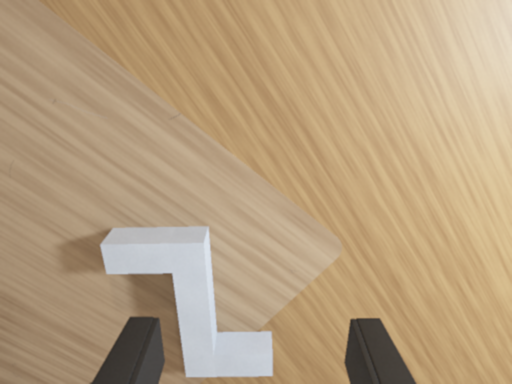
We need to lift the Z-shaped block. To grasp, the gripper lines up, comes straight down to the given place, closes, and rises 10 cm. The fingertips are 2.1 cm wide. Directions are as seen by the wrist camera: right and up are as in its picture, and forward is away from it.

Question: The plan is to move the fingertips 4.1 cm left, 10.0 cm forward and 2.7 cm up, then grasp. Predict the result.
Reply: A finger hits the Z-shaped block on the way in.
